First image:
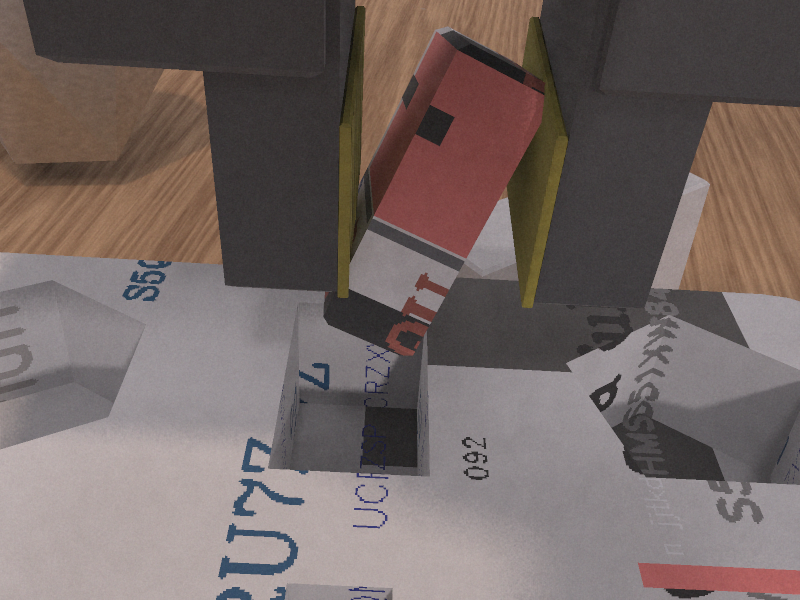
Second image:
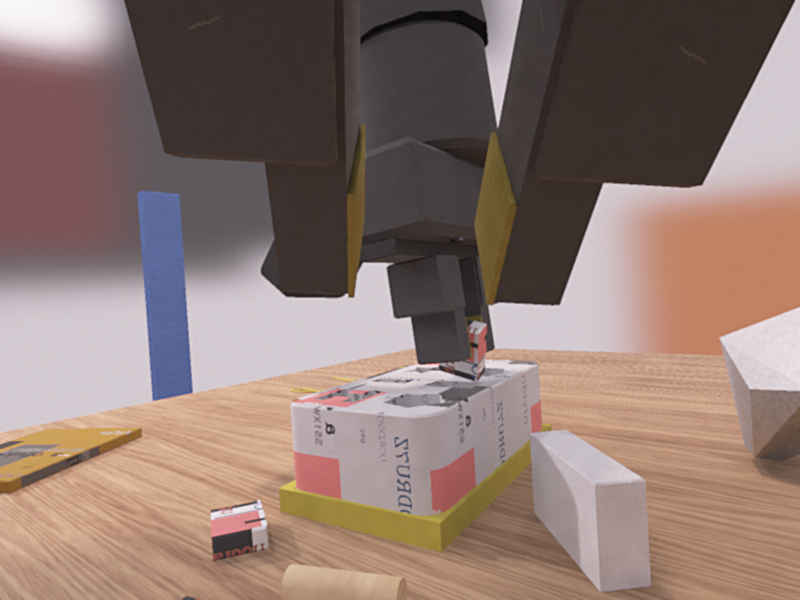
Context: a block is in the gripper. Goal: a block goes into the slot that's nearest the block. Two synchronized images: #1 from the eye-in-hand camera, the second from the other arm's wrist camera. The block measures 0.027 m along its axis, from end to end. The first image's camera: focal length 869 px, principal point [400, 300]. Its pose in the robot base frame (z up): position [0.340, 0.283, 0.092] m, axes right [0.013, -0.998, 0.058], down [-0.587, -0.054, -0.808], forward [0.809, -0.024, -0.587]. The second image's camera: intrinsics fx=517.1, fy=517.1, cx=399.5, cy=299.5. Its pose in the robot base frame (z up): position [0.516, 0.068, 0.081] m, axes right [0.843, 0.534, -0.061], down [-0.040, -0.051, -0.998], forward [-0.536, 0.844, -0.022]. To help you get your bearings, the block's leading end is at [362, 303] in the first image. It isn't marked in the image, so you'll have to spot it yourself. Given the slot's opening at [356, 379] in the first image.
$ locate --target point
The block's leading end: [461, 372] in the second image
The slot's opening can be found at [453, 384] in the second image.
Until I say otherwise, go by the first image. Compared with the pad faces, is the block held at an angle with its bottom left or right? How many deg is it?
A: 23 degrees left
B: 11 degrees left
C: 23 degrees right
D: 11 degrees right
A
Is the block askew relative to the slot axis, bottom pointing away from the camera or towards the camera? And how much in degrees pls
towards, 15 degrees
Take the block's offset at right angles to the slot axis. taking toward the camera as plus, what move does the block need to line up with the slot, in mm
+5 mm
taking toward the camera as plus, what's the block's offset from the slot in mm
-5 mm
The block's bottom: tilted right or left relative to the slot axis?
left
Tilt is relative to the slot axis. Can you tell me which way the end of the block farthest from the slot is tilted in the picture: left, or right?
Right
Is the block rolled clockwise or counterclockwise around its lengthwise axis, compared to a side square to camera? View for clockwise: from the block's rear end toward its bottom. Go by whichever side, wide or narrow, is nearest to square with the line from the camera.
counterclockwise
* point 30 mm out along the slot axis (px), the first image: [367, 94]
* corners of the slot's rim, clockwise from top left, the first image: [298, 302], [426, 309], [429, 476], [267, 468]
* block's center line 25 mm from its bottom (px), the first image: [481, 74]
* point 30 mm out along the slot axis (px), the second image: [449, 320]
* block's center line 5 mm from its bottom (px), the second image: [461, 363]
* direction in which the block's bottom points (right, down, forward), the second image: [0.05, 0.87, 0.48]
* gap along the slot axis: 6 mm
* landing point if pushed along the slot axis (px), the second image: [462, 384]
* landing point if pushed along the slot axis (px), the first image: [361, 348]
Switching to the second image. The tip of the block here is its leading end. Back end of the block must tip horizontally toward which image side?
Left
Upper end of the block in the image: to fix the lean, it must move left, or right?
left
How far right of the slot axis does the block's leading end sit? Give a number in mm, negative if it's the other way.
4
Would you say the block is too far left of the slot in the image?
No
